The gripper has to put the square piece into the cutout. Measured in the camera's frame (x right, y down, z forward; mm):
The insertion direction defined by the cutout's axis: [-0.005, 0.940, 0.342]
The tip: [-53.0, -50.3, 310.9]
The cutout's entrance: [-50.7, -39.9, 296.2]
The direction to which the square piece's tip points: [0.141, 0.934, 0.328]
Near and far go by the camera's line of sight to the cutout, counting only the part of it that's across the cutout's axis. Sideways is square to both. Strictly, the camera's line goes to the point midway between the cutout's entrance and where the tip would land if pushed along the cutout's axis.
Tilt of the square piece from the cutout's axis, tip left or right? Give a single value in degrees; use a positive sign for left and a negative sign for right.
-8

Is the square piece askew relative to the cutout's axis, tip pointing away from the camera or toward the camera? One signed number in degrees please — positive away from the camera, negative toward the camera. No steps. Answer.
-2

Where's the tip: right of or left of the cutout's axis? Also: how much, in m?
Right, 0.0006 m

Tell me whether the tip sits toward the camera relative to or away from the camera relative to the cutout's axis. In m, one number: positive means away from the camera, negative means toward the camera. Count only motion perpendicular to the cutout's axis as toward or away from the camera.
0.0176
